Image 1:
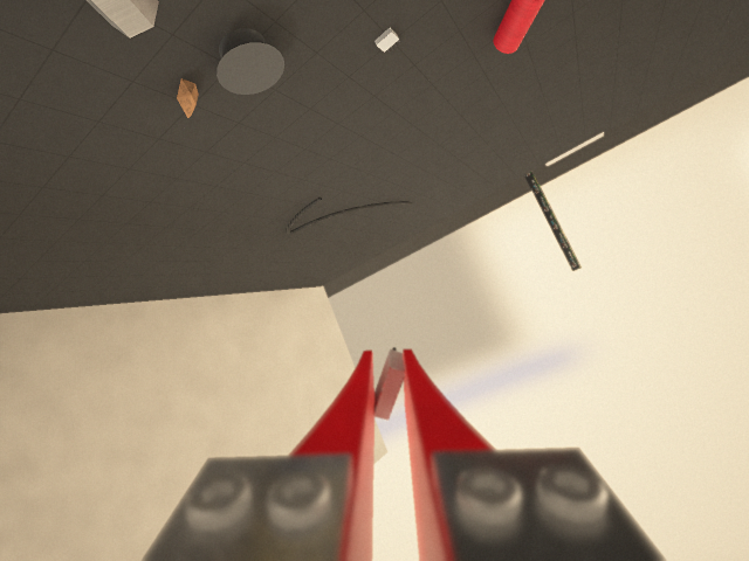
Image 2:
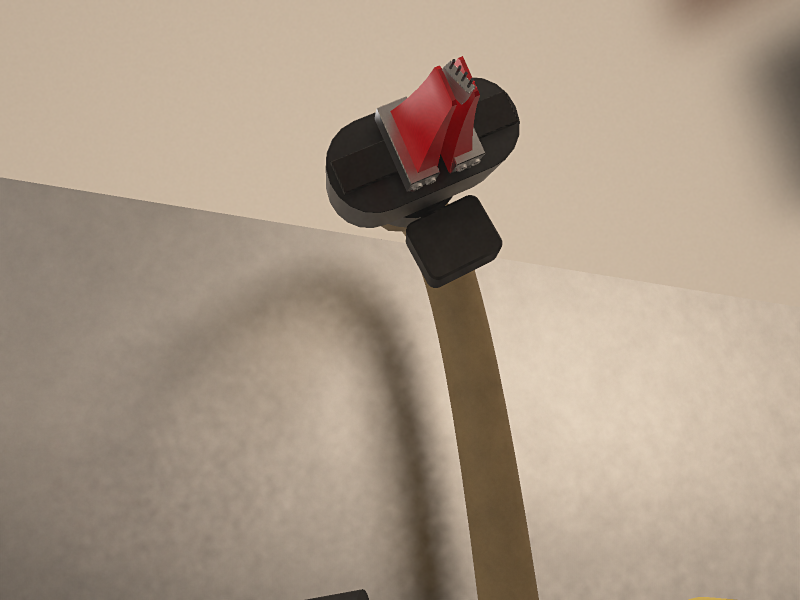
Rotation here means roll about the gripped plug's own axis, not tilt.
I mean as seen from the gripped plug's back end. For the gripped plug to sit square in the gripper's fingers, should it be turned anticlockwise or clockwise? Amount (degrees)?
21 degrees anticlockwise
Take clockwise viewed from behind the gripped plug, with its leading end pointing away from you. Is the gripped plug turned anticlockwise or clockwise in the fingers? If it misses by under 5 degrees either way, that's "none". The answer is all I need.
Clockwise
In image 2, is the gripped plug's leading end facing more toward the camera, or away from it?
Toward
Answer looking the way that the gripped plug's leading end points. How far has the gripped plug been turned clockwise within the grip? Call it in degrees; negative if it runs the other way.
21
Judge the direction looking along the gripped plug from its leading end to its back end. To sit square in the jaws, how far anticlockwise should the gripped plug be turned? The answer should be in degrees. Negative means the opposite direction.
-21
